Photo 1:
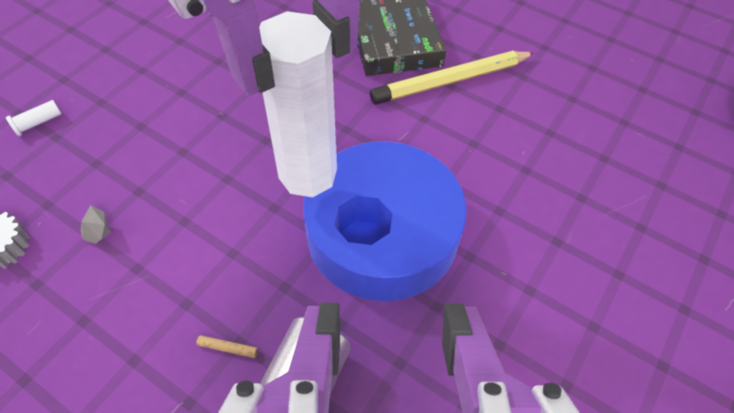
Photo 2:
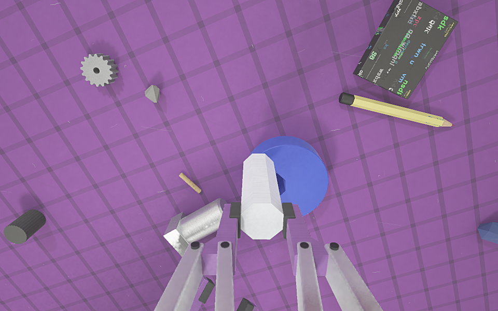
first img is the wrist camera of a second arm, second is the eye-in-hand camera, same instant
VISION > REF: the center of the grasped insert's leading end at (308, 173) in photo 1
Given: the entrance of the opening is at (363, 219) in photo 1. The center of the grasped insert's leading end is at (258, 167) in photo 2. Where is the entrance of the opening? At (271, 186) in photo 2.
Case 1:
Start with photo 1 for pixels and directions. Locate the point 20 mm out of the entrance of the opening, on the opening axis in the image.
(364, 197)
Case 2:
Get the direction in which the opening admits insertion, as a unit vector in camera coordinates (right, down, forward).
[-0.02, 0.54, 0.84]
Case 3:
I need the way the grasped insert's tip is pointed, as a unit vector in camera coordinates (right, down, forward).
[-0.02, 0.54, 0.84]
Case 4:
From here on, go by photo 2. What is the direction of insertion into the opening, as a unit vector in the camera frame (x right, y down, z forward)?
[0.01, -0.37, 0.93]
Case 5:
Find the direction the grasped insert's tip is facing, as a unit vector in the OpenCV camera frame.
[0.01, -0.37, 0.93]
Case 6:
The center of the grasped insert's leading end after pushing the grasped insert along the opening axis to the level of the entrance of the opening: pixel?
(257, 159)
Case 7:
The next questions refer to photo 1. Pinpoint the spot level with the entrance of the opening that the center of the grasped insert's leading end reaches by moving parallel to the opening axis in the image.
(310, 194)
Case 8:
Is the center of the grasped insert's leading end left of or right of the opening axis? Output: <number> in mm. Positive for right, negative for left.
-26.4
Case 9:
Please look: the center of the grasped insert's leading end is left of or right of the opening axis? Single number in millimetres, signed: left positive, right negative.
26.4
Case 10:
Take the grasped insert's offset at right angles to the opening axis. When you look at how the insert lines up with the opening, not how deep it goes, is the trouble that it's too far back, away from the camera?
Yes
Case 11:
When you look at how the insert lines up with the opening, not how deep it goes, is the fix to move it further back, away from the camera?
No
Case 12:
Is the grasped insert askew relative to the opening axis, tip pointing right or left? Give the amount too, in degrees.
0 degrees
